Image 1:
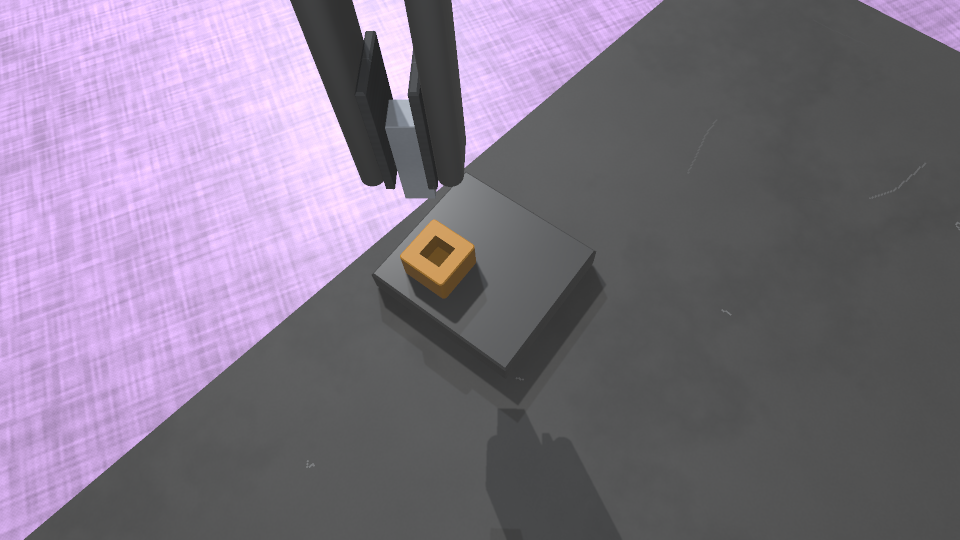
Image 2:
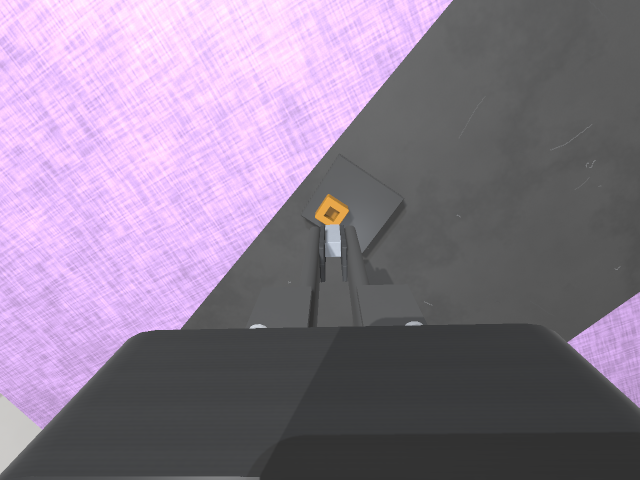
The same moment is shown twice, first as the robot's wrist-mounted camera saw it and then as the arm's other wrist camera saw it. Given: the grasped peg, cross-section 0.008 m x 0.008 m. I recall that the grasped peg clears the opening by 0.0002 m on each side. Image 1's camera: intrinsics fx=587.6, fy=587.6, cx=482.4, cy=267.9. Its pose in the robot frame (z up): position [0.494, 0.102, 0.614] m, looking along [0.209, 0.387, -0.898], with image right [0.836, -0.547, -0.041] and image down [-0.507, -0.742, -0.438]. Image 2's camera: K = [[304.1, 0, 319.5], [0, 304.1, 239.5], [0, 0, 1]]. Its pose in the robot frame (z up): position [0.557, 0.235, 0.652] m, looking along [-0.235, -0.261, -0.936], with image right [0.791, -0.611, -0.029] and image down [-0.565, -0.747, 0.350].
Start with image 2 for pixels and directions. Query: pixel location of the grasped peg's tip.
x=332, y=231
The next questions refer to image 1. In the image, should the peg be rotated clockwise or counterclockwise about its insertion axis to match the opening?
clockwise
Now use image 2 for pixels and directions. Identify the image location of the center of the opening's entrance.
x=331, y=214
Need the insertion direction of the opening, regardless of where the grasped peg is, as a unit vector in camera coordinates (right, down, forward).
[0.03, -0.35, 0.94]
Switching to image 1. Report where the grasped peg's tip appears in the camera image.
x=421, y=186
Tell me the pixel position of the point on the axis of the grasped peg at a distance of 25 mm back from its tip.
x=407, y=124
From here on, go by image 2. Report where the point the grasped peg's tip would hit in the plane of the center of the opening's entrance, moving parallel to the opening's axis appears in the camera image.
x=331, y=214
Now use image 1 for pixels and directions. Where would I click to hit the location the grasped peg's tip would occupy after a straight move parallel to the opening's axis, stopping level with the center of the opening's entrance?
x=437, y=250
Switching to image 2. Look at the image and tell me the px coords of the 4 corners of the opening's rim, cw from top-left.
x=330, y=206, x=340, y=212, x=333, y=222, x=323, y=215
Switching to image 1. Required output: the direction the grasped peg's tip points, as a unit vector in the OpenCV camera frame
[0.04, 0.44, 0.90]
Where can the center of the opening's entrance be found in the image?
x=437, y=251
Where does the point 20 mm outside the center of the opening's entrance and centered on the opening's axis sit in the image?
x=429, y=219
